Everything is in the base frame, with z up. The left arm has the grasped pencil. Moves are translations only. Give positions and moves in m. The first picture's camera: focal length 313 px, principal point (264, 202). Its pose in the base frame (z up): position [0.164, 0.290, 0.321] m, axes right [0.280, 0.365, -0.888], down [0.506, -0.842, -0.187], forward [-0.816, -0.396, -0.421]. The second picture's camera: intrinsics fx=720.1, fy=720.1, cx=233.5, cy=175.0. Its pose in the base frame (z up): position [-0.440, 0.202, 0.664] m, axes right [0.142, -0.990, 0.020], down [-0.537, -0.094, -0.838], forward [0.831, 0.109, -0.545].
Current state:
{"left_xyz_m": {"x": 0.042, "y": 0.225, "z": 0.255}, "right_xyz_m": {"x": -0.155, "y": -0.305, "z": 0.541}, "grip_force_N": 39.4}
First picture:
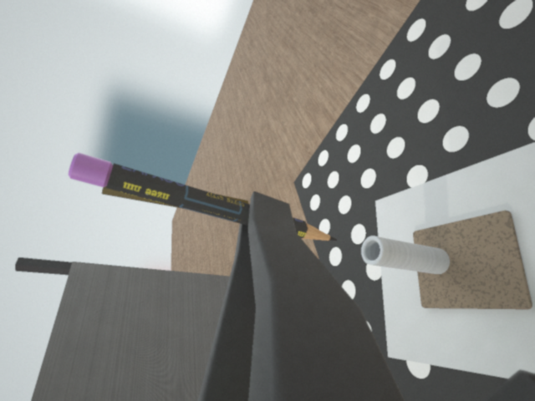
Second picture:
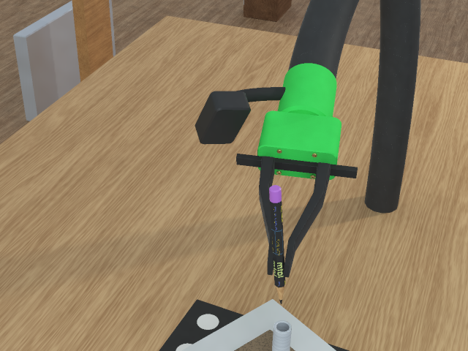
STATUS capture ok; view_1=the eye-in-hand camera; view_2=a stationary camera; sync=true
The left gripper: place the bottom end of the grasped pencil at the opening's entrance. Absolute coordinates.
{"x": 0.042, "y": 0.222, "z": 0.227}
